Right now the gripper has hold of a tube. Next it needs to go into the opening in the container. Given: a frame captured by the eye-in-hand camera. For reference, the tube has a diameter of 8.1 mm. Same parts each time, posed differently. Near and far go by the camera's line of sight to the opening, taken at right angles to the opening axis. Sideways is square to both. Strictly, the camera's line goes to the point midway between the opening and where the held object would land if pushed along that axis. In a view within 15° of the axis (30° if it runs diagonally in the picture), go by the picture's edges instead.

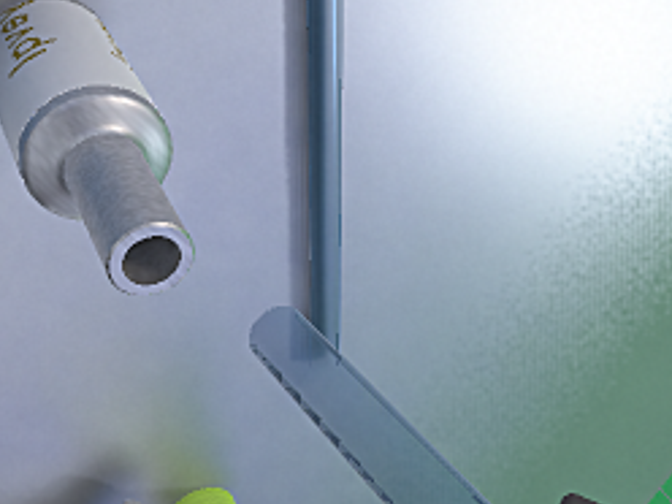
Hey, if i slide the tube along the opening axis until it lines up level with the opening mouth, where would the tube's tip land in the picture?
(212,227)
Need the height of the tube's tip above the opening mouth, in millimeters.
28.9 mm

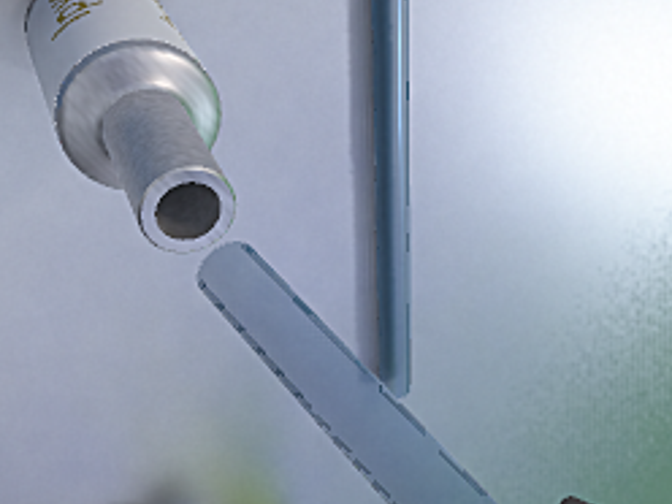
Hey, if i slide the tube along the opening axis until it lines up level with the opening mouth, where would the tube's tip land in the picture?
(200,218)
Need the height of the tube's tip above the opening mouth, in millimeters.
14.6 mm

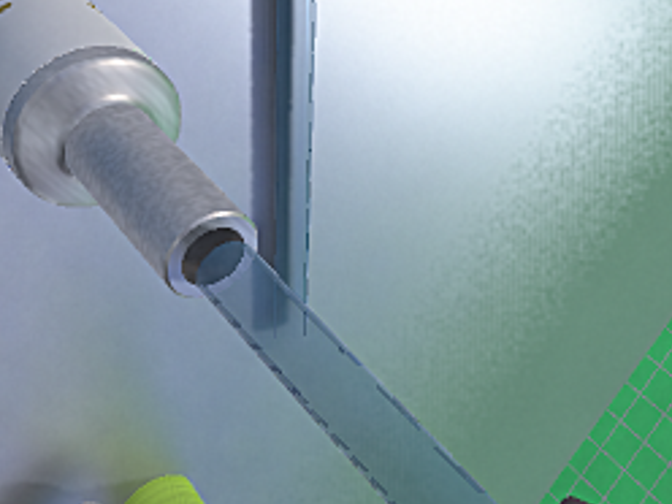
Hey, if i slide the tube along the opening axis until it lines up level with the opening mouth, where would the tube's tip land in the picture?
(215,256)
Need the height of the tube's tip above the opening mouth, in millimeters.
2.8 mm

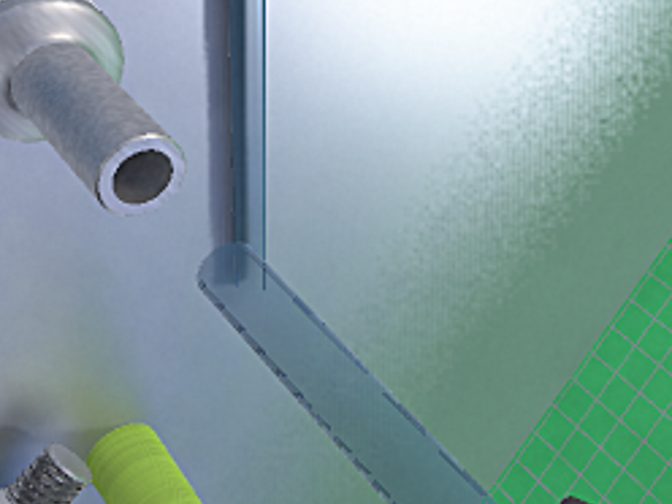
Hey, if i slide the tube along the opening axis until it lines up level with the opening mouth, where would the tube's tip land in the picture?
(142,177)
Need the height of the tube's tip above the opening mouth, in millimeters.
24.1 mm

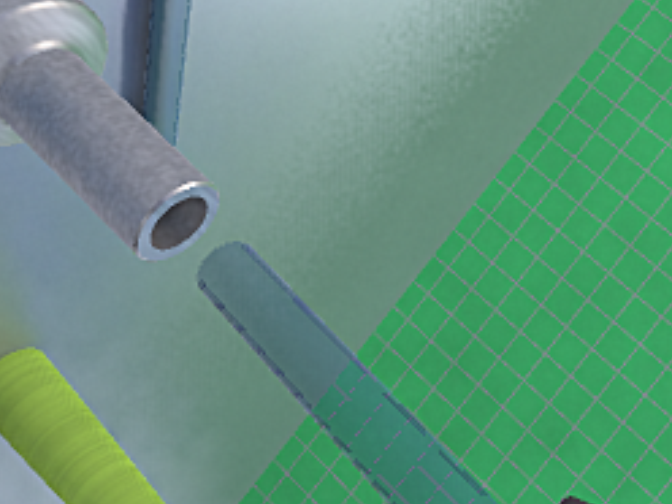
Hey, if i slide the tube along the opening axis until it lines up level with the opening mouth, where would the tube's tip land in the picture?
(180,222)
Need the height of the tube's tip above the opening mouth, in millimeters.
9.6 mm

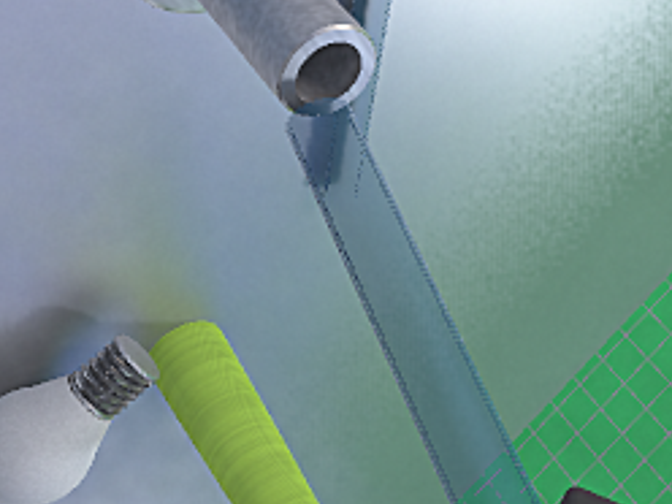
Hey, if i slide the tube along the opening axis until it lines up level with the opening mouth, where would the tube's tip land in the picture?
(312,112)
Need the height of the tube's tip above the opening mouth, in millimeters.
1.4 mm

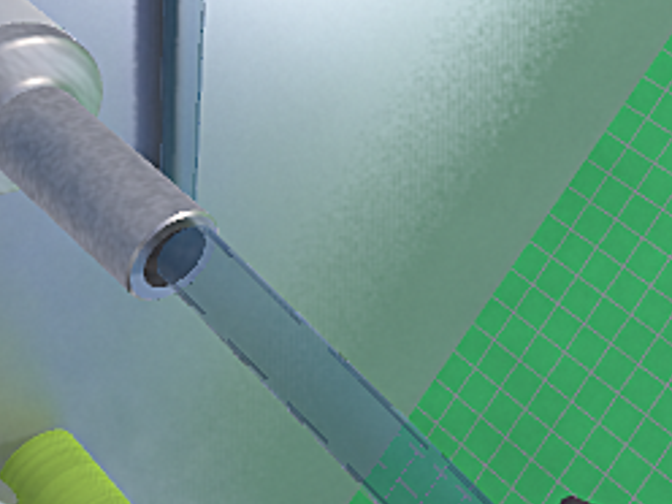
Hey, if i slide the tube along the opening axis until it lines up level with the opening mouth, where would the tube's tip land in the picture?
(179,246)
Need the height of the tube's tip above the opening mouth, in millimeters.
1.4 mm

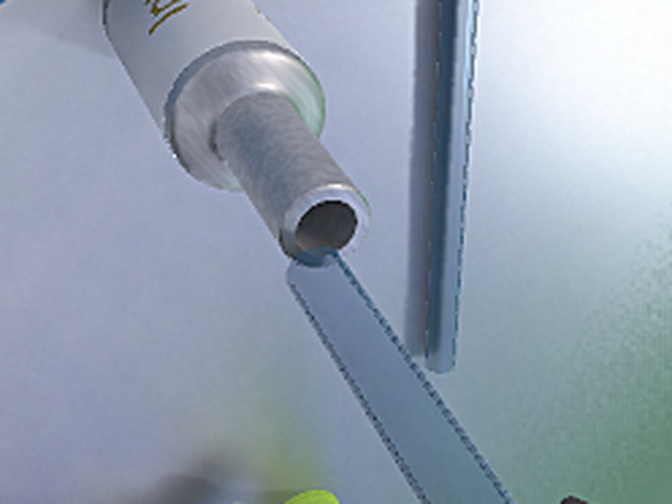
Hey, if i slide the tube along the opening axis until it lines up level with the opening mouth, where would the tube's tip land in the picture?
(309,263)
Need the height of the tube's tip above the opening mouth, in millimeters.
2.0 mm
